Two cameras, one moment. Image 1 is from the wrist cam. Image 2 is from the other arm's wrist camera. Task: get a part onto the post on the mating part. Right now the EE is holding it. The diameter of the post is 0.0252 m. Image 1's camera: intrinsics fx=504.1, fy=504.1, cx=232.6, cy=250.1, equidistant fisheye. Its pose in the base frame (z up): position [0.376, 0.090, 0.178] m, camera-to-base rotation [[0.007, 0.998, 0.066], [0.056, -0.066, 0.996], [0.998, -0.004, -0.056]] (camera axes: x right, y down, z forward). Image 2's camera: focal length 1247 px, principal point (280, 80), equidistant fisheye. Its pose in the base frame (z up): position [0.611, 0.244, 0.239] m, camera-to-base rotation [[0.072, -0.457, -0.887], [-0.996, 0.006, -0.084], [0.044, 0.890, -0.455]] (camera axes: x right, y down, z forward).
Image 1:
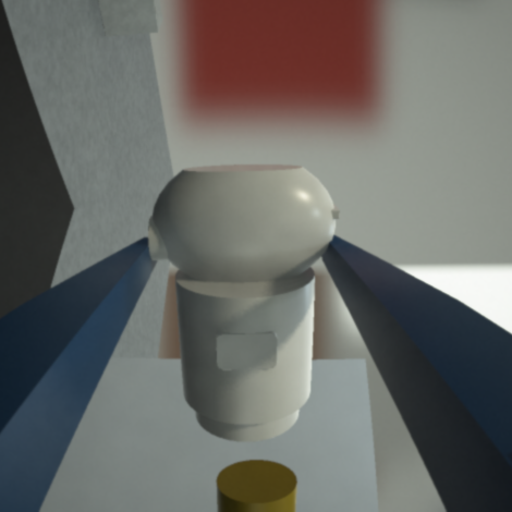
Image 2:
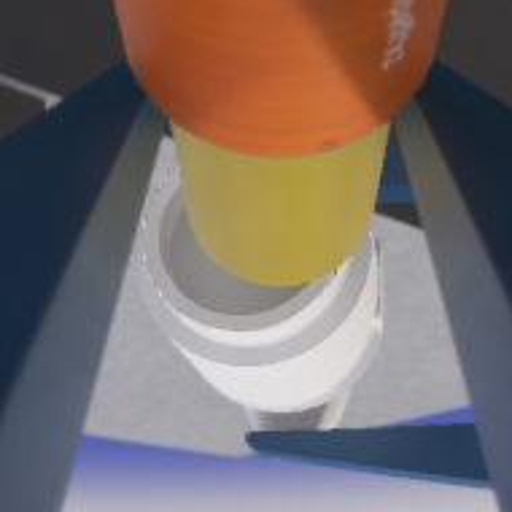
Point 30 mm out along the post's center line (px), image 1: (257, 394)

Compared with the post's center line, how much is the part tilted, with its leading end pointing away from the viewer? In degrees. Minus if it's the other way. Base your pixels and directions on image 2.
-0.4
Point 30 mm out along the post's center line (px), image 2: (280, 268)
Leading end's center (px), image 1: (247, 411)
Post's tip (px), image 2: (280, 196)
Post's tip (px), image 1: (256, 480)

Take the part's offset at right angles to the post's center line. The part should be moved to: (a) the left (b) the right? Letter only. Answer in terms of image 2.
b

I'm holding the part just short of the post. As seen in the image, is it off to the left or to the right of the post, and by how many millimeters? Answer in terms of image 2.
To the left, 5.5 mm

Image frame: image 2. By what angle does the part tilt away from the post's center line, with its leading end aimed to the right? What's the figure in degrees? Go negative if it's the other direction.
-8.1

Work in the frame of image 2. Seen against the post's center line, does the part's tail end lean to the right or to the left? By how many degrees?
Right, 8.1°
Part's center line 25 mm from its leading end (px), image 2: (267, 281)
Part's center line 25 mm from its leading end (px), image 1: (245, 338)
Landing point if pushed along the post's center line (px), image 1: (247, 470)
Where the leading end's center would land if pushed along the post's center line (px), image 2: (238, 176)
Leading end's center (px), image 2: (243, 232)

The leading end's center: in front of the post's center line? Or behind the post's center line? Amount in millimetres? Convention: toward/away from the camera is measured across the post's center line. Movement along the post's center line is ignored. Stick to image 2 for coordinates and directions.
Behind, 3.2 mm

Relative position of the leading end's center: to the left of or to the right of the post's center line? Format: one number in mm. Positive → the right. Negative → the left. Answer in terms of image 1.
-3.1
